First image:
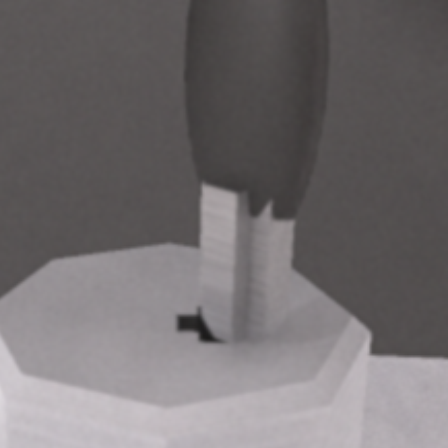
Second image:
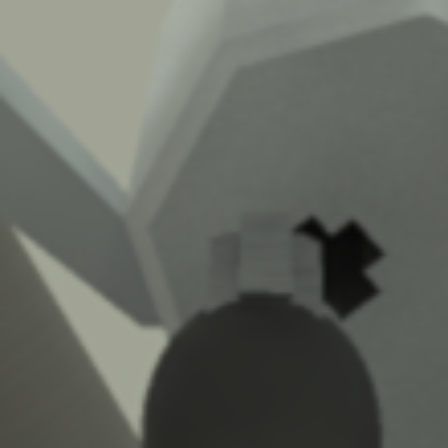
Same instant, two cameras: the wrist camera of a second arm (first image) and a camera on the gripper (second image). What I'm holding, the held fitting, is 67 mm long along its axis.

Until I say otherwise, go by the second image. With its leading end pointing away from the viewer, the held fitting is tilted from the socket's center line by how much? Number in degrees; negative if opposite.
-1
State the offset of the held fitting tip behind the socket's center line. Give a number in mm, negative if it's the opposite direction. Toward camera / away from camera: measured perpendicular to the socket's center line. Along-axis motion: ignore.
-3
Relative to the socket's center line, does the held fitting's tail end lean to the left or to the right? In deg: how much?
right, 1°
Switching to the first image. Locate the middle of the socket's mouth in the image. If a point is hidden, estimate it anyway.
(217, 323)
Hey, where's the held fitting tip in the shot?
(241, 332)
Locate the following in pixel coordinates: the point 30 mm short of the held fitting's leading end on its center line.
(253, 66)
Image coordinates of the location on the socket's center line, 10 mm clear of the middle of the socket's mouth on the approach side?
(220, 245)
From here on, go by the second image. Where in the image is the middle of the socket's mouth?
(327, 268)
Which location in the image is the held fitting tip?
(264, 247)
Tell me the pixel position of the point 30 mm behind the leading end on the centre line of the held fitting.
(261, 423)
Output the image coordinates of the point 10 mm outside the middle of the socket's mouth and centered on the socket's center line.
(328, 319)
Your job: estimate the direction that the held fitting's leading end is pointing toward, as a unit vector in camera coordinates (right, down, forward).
[0.02, -0.33, 0.94]
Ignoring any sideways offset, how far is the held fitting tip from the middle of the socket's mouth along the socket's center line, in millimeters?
2 mm
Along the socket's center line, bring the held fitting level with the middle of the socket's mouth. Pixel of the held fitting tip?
(264, 239)
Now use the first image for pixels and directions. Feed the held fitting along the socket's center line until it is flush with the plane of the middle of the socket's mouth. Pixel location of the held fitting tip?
(241, 346)
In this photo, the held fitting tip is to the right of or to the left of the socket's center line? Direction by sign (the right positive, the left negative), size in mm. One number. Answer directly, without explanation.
3
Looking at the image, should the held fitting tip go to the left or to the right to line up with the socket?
left
